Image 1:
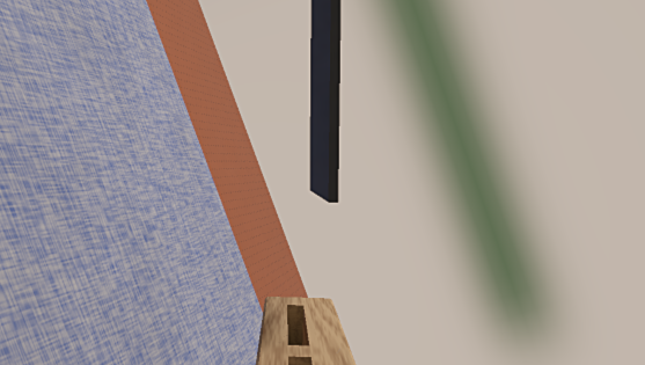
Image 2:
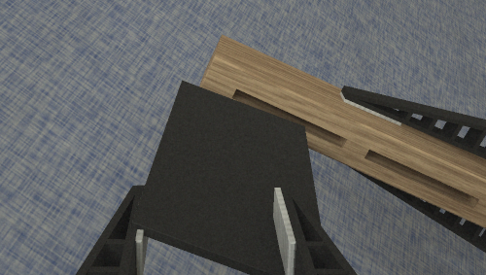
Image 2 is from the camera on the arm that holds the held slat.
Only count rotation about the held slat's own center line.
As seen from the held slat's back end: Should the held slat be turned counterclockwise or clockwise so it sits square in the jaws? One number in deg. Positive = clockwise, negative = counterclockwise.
-19
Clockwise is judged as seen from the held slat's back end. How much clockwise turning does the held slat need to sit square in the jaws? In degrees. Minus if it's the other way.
-19
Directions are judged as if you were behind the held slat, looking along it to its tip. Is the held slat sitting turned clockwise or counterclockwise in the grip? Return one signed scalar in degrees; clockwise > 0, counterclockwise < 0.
19
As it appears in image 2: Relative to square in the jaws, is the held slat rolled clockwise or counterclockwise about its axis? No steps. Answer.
Clockwise
